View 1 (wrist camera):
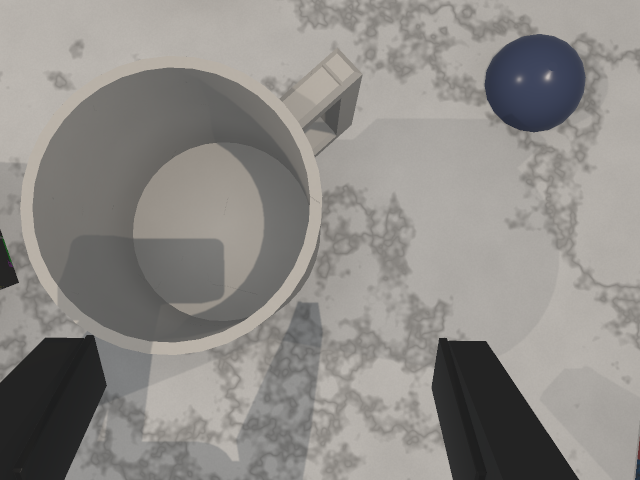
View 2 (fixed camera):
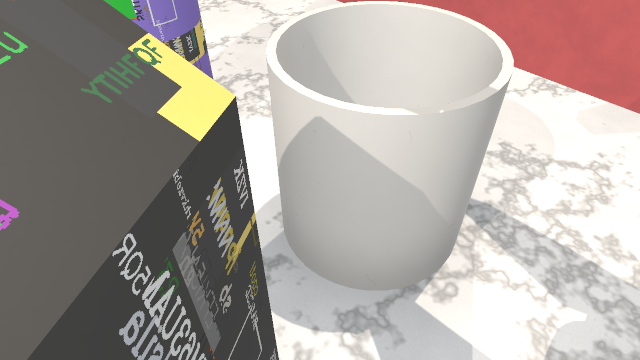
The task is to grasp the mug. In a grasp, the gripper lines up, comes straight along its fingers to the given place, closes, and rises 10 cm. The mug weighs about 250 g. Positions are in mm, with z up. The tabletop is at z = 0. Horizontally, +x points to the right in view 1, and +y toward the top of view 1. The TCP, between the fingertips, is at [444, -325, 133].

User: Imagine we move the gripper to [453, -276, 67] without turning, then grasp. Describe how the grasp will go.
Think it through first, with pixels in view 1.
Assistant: Open fingertips: [209, 181] and [416, 183]
Their height above the table: 67 mm
Way in: clear.
The fingers overlap it by 34 mm from their tips.
Width at the pads: 7 mm
Once gripped, the pads press on it about 15° from head-on.
Weight: about 250 g
Center of mass: [219, 212]
The pads can hold that.
Answer: It's held firmly, and lifts cleanly.
